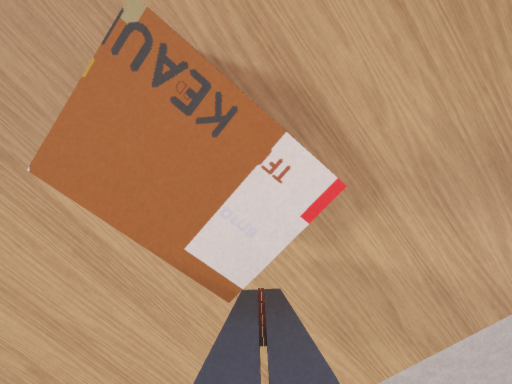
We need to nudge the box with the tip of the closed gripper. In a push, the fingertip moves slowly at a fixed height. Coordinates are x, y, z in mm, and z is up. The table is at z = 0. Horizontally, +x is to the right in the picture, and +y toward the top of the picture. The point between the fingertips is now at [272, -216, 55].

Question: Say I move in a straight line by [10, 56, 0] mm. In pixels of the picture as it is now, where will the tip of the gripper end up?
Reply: [286, 186]

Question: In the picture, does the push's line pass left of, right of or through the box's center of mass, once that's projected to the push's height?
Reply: Right of it

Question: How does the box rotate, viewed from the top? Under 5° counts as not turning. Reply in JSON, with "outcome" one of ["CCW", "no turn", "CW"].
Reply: {"outcome": "CCW"}

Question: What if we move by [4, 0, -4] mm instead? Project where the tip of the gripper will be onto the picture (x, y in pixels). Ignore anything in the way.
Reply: [268, 290]

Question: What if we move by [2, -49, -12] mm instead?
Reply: [262, 347]

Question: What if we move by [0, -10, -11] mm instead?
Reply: [260, 297]

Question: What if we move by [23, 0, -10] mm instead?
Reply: [304, 281]

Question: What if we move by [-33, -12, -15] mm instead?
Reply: [200, 294]

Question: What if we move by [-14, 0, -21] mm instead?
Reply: [234, 269]

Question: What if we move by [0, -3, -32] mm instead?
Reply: [259, 263]
